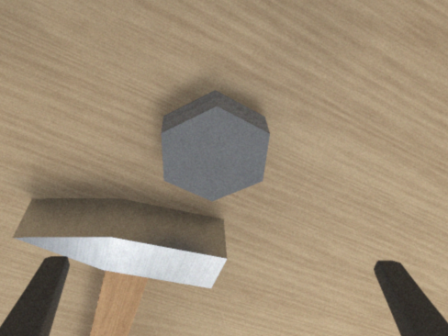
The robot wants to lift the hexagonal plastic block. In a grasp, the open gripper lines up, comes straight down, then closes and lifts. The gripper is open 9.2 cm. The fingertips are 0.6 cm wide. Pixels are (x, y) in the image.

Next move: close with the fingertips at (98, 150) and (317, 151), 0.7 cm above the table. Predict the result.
It's held firmly, and lifts cleanly.
